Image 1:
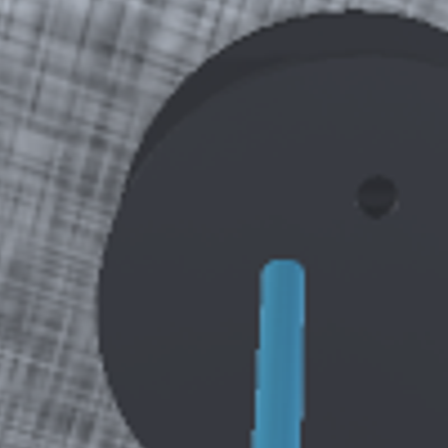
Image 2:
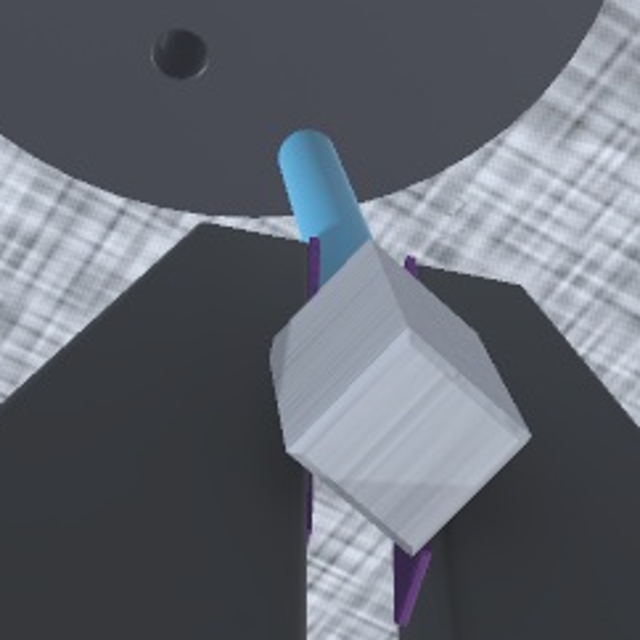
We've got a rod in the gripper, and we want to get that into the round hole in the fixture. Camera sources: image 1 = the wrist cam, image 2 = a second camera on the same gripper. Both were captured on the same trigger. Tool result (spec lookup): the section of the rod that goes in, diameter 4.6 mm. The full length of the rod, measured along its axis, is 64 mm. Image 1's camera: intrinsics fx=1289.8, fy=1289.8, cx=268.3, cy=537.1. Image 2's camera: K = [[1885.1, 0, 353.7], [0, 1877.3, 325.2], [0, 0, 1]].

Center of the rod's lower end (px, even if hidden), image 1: [283, 273]
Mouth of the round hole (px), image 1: [377, 197]
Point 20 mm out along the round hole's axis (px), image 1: [390, 255]
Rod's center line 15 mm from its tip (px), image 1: [280, 369]
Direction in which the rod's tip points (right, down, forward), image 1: [0.03, -0.78, 0.62]
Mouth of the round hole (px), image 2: [179, 55]
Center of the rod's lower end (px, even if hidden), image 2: [307, 156]
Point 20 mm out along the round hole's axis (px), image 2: [158, 174]
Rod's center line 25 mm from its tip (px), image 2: [335, 236]
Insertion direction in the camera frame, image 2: [0.01, -0.59, 0.81]
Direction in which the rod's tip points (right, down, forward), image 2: [-0.10, -0.30, 0.95]
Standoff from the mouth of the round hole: 17.5 mm
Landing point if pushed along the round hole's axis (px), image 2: [312, 53]
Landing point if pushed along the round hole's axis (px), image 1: [282, 221]
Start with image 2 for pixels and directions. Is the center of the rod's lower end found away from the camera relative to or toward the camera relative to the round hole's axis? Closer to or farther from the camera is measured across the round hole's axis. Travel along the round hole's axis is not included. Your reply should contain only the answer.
Toward
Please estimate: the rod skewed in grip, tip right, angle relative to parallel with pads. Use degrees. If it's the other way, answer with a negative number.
-2
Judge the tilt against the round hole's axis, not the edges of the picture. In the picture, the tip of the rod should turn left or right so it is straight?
right
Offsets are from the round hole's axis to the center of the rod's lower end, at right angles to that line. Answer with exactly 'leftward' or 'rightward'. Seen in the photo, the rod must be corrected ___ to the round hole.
leftward
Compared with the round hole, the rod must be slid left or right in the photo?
Left
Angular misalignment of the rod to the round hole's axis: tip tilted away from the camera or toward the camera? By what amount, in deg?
19° away
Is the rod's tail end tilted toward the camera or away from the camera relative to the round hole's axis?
Toward
